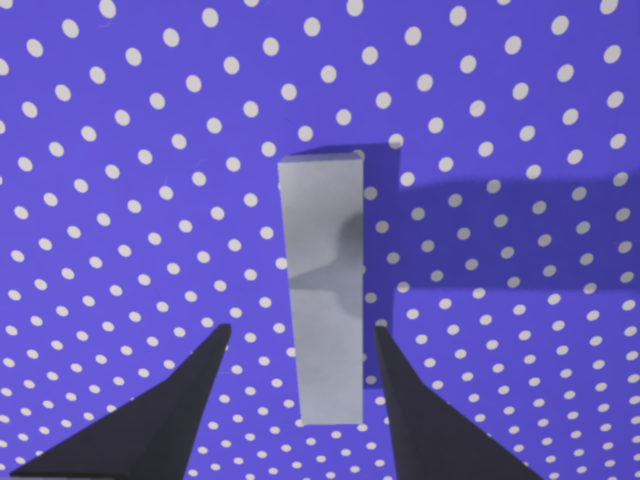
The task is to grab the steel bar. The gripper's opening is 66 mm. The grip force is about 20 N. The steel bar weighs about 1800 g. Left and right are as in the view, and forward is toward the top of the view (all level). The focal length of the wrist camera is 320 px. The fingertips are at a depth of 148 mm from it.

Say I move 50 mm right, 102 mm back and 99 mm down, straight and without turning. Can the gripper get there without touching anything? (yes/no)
no

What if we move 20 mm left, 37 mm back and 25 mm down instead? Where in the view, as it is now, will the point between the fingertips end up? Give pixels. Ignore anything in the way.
(272, 354)

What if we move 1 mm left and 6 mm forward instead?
(300, 317)

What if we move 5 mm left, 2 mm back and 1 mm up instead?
(290, 334)

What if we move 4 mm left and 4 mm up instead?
(292, 334)

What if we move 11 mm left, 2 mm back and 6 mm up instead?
(276, 340)

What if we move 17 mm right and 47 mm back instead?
(336, 405)

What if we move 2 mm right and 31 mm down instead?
(310, 293)

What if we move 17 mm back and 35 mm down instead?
(306, 316)
